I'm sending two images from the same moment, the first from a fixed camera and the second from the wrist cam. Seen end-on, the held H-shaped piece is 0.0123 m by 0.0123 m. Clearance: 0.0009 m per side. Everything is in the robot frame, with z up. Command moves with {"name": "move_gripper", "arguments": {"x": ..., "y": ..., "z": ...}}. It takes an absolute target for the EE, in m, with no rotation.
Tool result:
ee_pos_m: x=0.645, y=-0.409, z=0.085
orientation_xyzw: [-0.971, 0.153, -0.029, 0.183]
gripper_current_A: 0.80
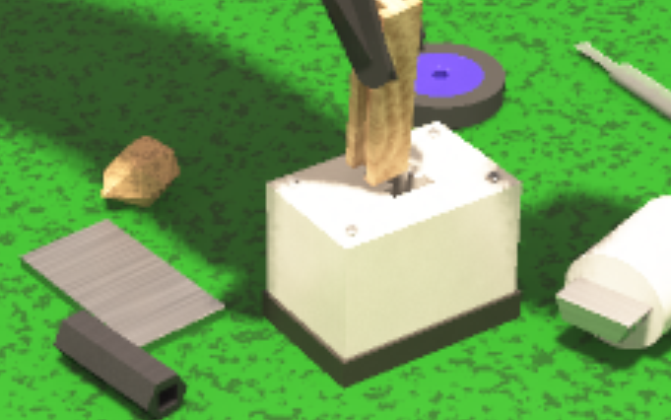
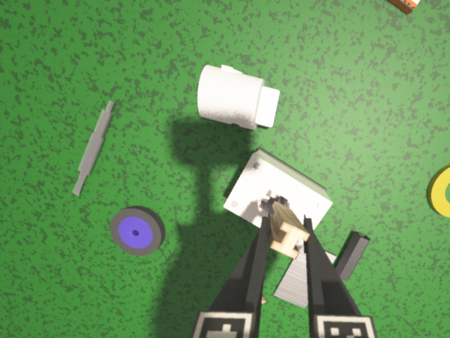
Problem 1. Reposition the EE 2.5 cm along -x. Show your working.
Now at x=0.645, y=-0.409, z=0.085
Move by x=-0.025, y=0.000, z=0.000
x: 0.645 - 0.025 = 0.620
y: -0.409 + 0.000 = -0.409
z: 0.085 + 0.000 = 0.085
Answer: {"name": "move_gripper", "arguments": {"x": 0.620, "y": -0.409, "z": 0.085}}
